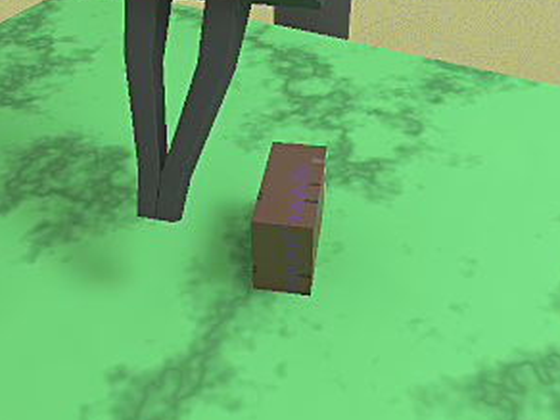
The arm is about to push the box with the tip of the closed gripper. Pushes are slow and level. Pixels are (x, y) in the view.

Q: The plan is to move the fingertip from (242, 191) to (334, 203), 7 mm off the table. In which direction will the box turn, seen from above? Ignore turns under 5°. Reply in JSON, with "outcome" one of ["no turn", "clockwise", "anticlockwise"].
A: {"outcome": "clockwise"}
